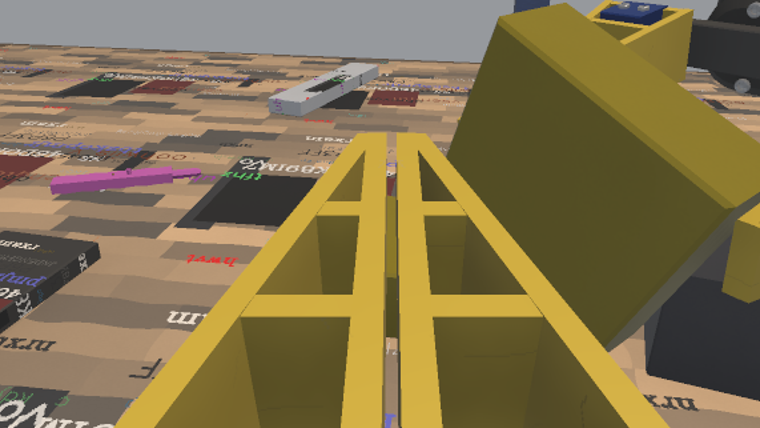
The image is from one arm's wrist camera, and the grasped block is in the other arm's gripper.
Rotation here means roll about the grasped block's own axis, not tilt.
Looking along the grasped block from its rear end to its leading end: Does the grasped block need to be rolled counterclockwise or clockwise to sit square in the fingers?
Clockwise

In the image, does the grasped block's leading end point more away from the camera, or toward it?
Toward
